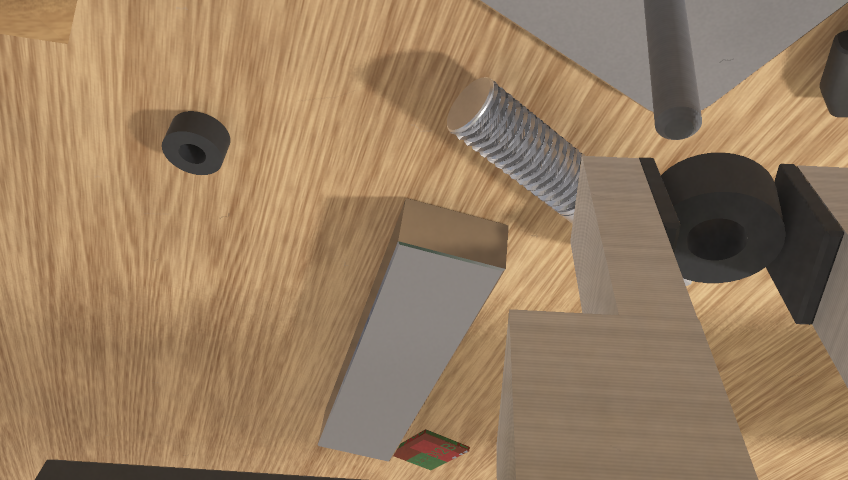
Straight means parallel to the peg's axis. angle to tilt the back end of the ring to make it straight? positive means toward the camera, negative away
-7°

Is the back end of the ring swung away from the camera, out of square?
No

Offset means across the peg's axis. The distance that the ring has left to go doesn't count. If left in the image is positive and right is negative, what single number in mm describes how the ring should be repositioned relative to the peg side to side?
+3 mm

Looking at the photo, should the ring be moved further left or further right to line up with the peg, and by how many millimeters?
Further left, 3 mm

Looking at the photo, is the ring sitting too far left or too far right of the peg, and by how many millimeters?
Too far right, 3 mm

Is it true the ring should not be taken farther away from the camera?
Yes

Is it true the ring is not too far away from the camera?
No
